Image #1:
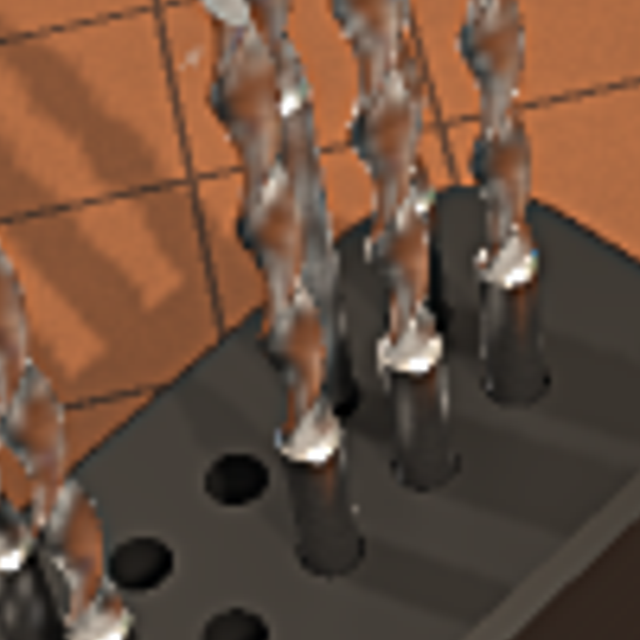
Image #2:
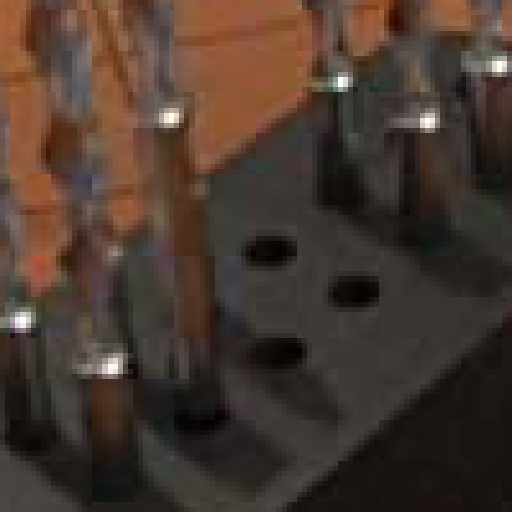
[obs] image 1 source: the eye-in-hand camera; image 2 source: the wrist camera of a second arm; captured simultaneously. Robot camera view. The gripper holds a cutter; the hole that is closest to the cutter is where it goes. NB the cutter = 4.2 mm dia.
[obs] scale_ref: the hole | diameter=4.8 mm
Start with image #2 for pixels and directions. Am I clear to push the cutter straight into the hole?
Yes. It's lined up and straight, so push it straight in.
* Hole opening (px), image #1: (329, 397)
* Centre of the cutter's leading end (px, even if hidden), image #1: (326, 389)
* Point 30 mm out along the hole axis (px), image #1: (277, 103)
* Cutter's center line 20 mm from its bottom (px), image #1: (294, 201)
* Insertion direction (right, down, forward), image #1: [0.14, 0.50, 0.86]
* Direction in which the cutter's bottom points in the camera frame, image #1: [0.13, 0.50, 0.86]
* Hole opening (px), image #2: (200, 416)
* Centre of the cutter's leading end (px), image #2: (200, 403)
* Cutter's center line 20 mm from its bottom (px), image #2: (172, 213)
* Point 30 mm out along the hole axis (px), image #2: (161, 125)
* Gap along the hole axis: 1.2 mm
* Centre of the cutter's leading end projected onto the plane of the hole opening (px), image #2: (201, 414)
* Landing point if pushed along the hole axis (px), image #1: (328, 399)

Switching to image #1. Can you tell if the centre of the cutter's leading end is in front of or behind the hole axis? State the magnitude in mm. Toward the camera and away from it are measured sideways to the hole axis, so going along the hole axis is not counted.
In front, 0.2 mm
